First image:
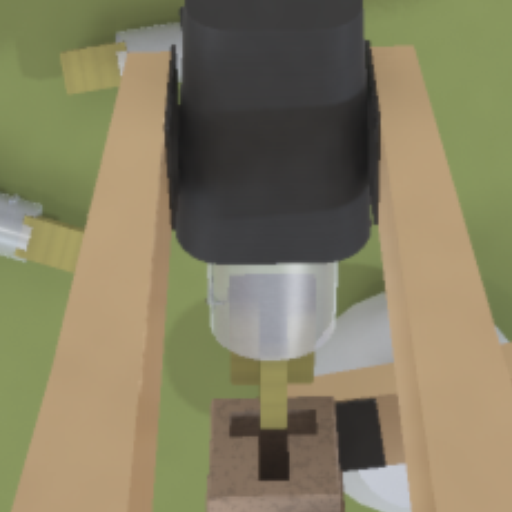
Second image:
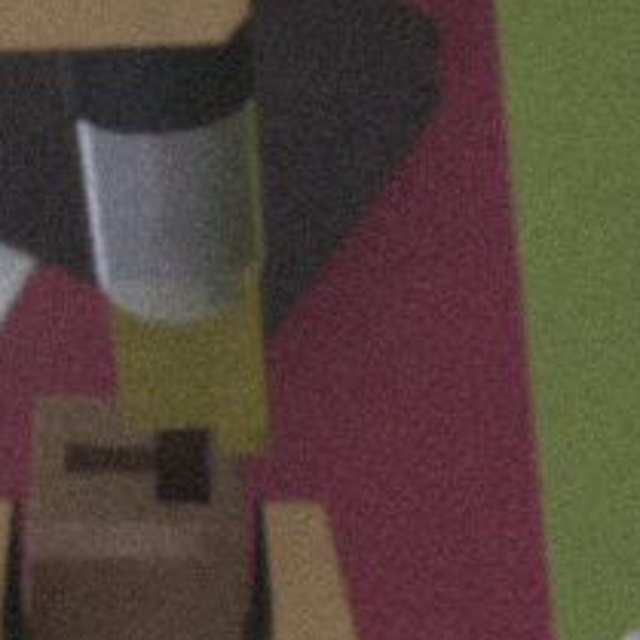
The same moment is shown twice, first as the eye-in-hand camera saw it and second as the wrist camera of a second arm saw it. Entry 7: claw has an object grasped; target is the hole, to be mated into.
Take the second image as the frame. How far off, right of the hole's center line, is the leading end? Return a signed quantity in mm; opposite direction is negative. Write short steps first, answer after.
Leading end at (195, 414), hole at (137, 457)
Gap along the axis ≈ 5.0 mm
Pushed straight in, it lands at (193, 457)
Its miss has a component of 56.4 px right
Scale that way ≈ 10.93 px/mm
Offset = 56.4 / 10.93 = 5.2 mm
Answer: 5.2
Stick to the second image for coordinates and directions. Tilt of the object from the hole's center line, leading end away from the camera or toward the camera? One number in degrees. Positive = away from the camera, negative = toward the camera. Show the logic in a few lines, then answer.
If it were straight, the object would be seen about 52° from end-on
It's seen about 51° from end-on
Its rear end leans 52 - 51 = 1° toward the camera, so its leading end points away from the camera
Answer: 1
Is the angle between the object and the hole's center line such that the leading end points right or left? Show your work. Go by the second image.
Leading end at (195, 414)
30 mm back along its center line: (167, 124)
If it were straight, that would be at (203, 119)
The difference has a component of 35.9 px left
At about 12.47 px/mm, that's 35.9 / 12.47 = 2.9 mm
Its rear end leans asin(2.9 / 30) = 6° that way, so its leading end points right
Answer: right
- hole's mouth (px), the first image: (273, 444)
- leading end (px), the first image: (272, 394)
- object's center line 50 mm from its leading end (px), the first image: (273, 153)
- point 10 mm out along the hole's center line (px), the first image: (272, 397)
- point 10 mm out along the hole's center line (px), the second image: (137, 369)
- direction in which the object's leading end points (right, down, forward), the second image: [0.09, 0.77, 0.63]
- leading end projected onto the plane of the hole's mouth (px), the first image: (273, 417)
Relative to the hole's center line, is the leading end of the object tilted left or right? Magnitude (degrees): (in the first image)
left, 1 degree
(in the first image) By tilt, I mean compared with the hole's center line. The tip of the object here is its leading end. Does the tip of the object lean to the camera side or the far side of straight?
It leans to the far side, by 6°.
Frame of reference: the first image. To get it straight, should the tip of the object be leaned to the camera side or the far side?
Lean it 6° to the camera side.
